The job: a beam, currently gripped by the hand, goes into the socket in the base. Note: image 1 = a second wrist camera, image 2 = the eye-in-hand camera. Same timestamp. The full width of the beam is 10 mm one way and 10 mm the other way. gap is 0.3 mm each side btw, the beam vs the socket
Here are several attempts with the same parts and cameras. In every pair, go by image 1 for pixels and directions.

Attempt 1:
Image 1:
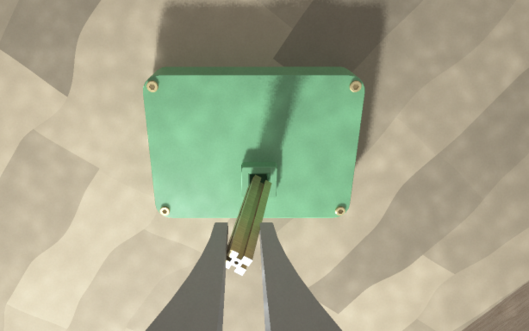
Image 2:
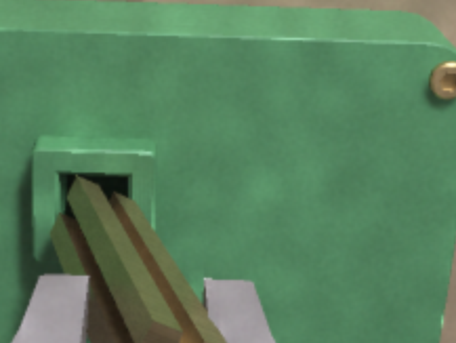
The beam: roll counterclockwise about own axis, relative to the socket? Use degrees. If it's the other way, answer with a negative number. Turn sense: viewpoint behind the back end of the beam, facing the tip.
-25

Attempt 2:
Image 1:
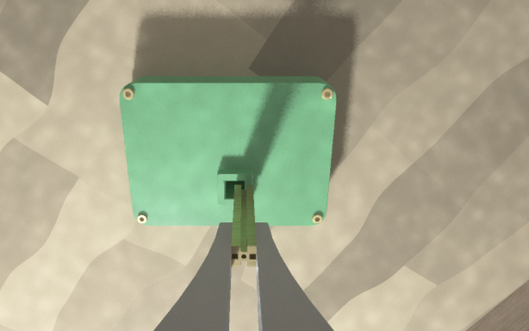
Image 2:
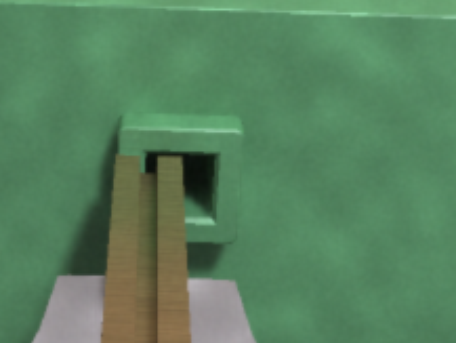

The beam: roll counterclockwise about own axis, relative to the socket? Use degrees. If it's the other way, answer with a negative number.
0

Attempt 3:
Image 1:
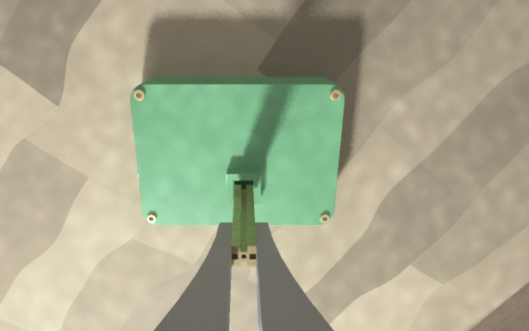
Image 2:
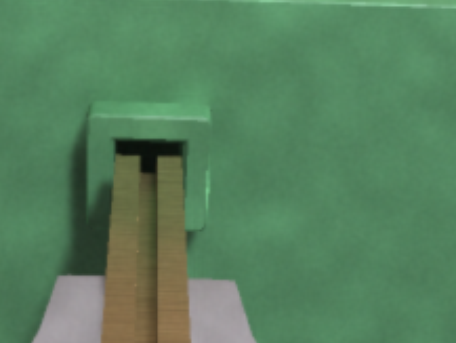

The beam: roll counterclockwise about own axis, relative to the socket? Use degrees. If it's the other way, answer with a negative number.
0

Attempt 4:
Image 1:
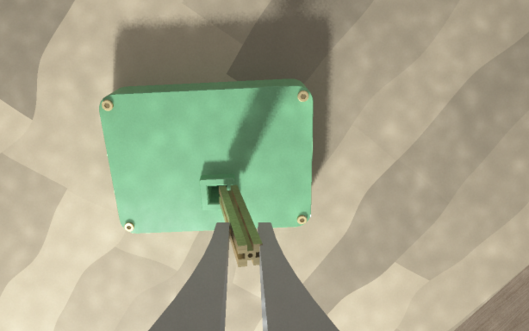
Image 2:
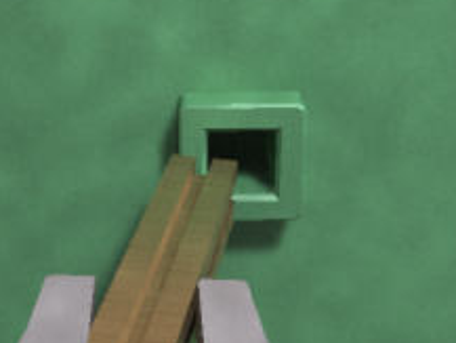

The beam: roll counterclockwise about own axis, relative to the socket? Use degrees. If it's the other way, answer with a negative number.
-3

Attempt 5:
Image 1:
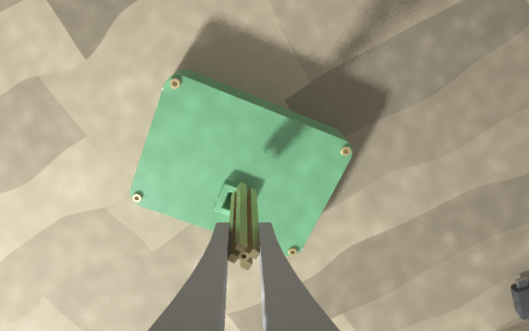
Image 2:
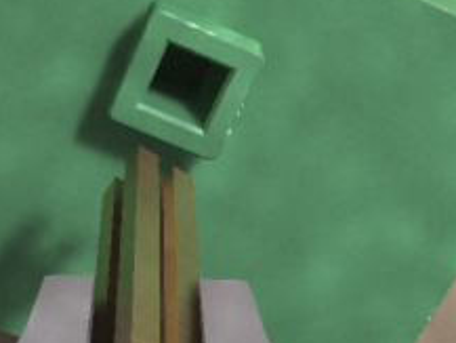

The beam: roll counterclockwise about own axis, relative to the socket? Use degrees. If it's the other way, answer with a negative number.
-10

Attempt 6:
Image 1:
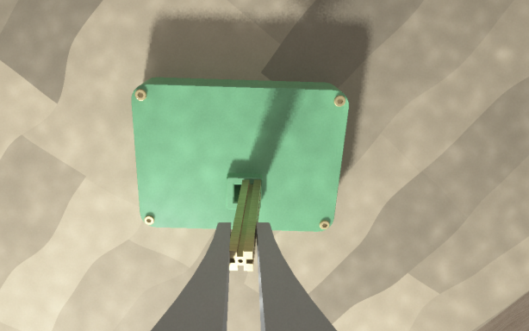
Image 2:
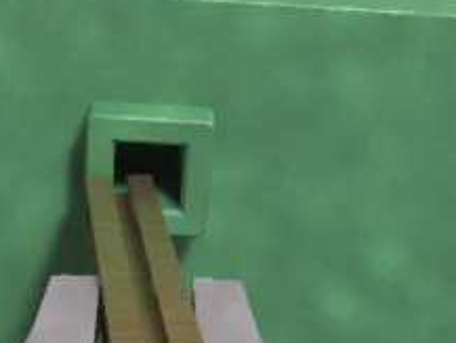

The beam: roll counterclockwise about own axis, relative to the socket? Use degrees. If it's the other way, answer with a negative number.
3
